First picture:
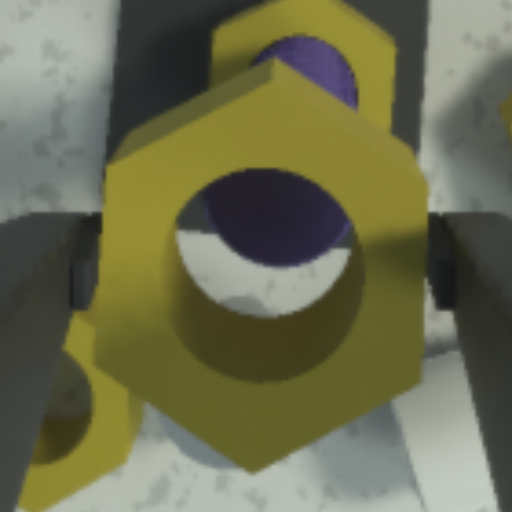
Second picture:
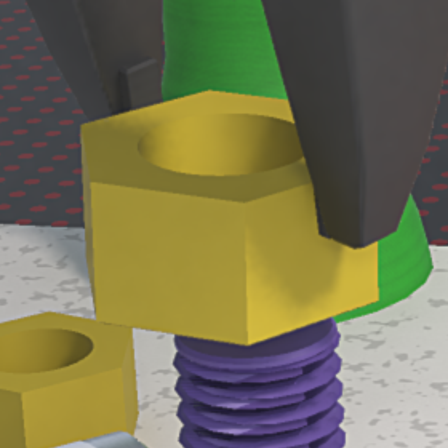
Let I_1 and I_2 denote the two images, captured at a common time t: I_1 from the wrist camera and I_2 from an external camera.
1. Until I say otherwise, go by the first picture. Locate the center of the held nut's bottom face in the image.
[265, 222]

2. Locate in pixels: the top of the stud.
[279, 185]

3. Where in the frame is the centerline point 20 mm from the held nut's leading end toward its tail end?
[262, 272]

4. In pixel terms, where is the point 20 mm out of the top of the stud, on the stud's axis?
[269, 228]

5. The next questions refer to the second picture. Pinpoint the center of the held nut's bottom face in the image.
[229, 280]

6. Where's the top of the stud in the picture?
[255, 328]

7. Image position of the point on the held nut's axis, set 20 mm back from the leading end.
[225, 146]

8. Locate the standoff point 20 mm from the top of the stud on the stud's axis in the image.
[246, 193]

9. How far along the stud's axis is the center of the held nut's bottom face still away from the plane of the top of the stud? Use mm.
7.6 mm

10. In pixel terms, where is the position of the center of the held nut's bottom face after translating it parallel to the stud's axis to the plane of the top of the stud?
[232, 331]

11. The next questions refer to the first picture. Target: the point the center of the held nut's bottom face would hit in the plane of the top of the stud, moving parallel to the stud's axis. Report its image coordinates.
[269, 206]

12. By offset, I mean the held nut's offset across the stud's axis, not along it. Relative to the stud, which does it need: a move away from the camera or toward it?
toward

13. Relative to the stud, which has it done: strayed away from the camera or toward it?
away

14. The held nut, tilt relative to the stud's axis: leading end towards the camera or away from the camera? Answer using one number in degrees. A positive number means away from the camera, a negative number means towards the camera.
1.0

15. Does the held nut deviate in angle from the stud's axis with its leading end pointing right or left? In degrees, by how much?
left, 3.1°

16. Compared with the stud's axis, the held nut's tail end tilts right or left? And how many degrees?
right, 3.1°

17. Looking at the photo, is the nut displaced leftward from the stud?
Yes

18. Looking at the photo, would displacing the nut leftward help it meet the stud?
No
